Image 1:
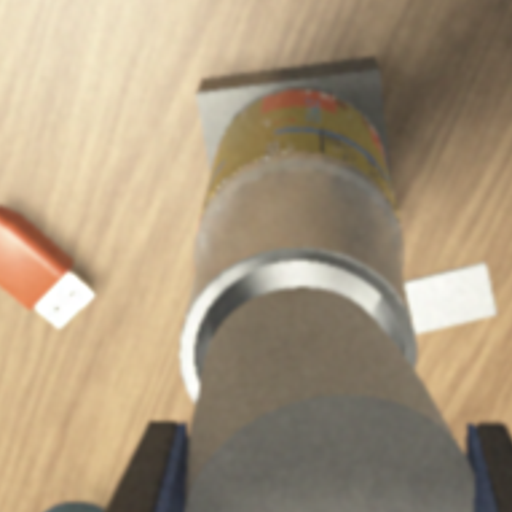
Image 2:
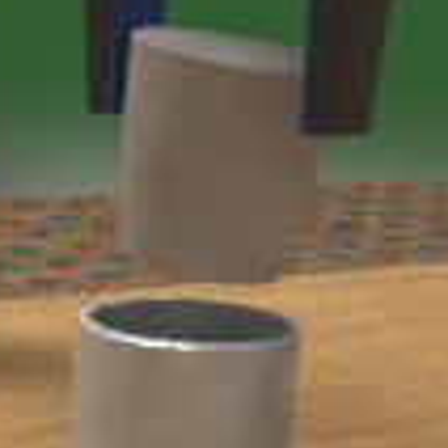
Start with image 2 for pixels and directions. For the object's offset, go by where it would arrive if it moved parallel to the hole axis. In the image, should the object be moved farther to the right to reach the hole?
No
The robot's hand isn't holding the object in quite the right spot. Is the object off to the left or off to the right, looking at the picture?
It's off to the right.
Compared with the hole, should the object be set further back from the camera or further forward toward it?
Further forward
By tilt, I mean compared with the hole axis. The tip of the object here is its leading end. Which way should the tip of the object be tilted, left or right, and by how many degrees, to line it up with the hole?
Right, 6 degrees
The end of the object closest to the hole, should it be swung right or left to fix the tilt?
It should be swung right.
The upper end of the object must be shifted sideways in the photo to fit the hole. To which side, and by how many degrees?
Left, 6°
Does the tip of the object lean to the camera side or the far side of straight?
It leans to the far side, by 4°.
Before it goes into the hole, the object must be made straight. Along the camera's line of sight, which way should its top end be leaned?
Away from the camera
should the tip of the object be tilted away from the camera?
no
